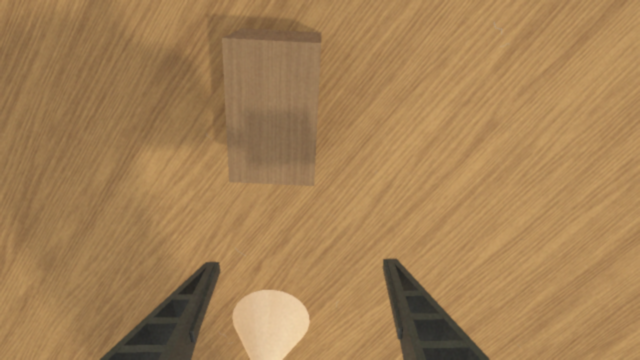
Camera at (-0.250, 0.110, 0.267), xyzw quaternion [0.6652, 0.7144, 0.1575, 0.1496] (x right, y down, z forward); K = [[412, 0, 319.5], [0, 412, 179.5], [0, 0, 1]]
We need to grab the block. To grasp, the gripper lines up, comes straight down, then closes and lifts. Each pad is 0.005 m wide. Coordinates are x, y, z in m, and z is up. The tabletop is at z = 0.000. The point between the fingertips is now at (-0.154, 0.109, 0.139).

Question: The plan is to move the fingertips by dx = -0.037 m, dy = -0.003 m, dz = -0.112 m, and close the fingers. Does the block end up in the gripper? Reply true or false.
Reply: false

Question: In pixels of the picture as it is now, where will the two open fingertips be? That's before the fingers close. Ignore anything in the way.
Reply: (255, 99) and (360, 96)

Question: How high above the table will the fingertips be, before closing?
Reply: 0.027 m
